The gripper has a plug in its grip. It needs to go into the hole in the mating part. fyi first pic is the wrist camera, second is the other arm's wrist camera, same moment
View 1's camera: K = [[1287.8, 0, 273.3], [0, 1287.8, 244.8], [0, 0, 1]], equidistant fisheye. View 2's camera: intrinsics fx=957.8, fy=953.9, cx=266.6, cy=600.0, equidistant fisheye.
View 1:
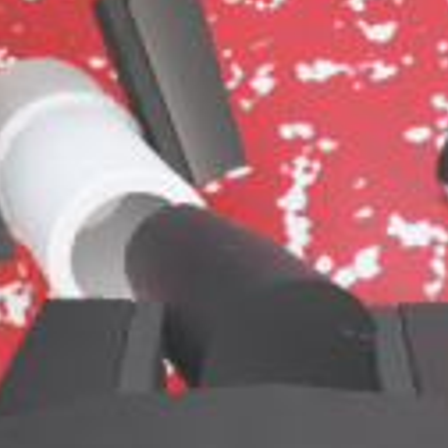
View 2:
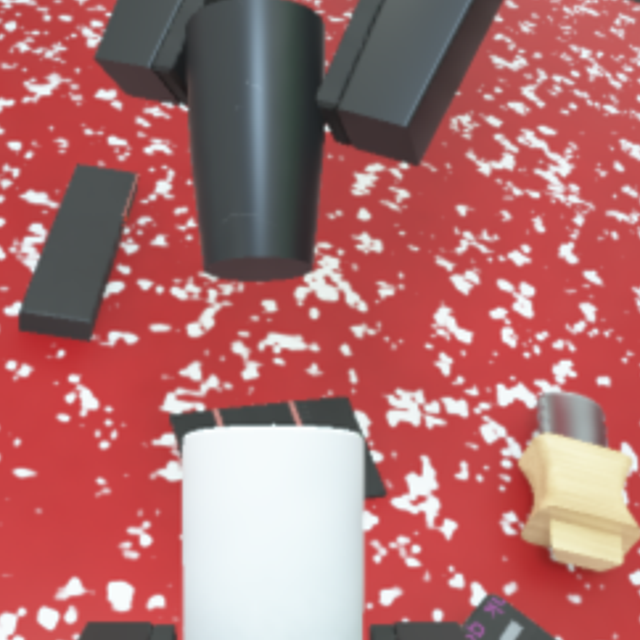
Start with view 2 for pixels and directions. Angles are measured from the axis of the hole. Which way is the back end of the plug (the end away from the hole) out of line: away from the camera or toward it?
Toward it
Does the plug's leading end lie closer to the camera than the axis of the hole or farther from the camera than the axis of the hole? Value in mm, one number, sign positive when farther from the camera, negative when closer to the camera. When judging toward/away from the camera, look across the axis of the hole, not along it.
-5.4
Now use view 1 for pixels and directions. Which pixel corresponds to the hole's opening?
[133, 254]
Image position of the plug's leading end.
[180, 259]
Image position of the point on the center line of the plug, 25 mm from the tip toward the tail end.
[280, 358]
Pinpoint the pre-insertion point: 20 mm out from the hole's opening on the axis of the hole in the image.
[192, 328]
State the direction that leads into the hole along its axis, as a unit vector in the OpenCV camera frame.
[-0.37, -0.34, 0.86]
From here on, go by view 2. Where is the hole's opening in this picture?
[273, 435]
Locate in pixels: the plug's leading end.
[258, 269]
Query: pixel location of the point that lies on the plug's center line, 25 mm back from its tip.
[255, 49]
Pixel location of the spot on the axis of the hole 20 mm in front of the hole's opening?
[273, 251]
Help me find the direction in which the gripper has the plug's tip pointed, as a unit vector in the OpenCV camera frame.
[0.01, 0.99, 0.11]
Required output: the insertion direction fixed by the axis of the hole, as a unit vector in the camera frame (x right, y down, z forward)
[0.00, 1.00, 0.07]
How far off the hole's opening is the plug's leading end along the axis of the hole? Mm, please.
16.4 mm
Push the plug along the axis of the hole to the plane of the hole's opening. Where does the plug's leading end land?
[258, 430]
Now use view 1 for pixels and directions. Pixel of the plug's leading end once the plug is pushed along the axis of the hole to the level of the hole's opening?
[132, 205]
